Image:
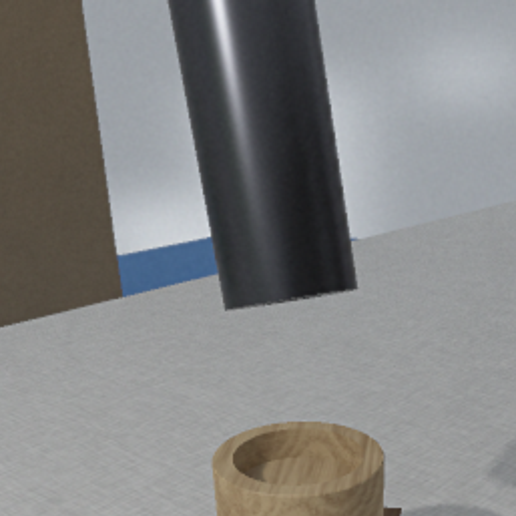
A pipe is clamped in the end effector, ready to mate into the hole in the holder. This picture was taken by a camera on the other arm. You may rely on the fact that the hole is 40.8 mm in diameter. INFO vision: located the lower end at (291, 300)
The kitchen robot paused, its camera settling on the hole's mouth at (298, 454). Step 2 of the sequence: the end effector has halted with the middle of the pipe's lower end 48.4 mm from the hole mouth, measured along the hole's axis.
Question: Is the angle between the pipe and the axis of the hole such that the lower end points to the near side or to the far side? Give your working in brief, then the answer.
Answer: If it were straight, the pipe would be seen about 75° from end-on
It's seen about 91° from end-on
Its back end leans 91 - 75 = 16° to the far side, so its lower end points to the near side
So: Near side

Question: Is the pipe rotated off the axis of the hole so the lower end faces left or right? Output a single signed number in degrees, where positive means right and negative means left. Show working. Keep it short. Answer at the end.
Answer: Lower end at (291, 300)
50 mm back along its center line: (260, 111)
If it were straight, that would be at (283, 104)
The difference has a component of 24.7 px left
At about 3.84 px/mm, that's 24.7 / 3.84 = 6.4 mm
Its back end leans asin(6.4 / 50) = 7° that way, so its lower end points right
So: 7

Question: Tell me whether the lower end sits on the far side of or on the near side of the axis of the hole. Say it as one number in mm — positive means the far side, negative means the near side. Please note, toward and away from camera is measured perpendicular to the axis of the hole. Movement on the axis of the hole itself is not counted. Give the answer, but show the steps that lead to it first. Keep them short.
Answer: Lower end at (291, 300), hole at (298, 454)
Gap along the axis ≈ 48.4 mm
Pushed straight in, it lands at (297, 454)
Its miss has a component of 0.1 px to the far side
Scale that way ≈ 1.39 px/mm
Offset = 0.1 / 1.39 = 0.1 mm
So: 0.1
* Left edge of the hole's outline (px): (232, 457)
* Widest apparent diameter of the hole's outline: 131 px
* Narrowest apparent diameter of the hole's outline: 57 px
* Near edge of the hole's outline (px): (299, 485)
